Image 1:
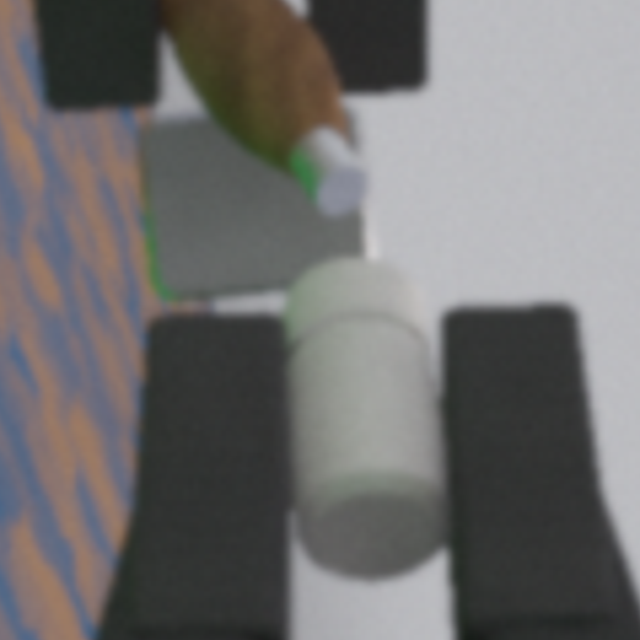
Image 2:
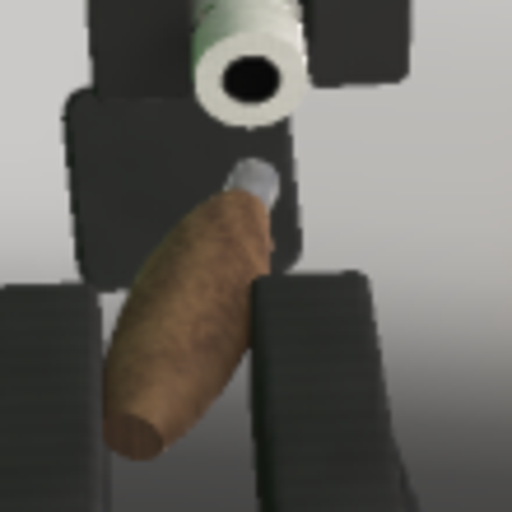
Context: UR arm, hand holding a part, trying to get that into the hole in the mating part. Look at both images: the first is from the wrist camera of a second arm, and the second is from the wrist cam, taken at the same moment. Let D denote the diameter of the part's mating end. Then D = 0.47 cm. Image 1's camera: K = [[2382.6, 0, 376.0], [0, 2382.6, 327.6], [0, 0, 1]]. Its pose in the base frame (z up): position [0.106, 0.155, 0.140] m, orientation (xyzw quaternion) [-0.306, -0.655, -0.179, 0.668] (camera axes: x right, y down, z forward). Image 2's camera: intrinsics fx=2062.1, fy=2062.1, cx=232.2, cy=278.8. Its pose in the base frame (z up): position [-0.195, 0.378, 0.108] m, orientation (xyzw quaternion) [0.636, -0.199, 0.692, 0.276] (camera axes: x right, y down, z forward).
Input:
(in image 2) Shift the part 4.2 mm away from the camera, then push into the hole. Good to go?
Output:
No. That move goes the wrong way. Tilt the part's back end 20° right, pivoting on its tip. Move the part 4.2 mm towards the camera. Then push it straight in.
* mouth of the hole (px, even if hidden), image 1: (354, 313)
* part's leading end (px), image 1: (343, 190)
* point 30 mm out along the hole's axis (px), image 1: (332, 89)
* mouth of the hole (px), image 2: (251, 80)
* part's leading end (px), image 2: (256, 178)
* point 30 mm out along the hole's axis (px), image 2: (271, 282)
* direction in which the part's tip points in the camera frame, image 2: [0.29, -0.62, 0.72]
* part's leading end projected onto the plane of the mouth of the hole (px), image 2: (250, 116)
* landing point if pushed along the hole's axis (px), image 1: (351, 270)
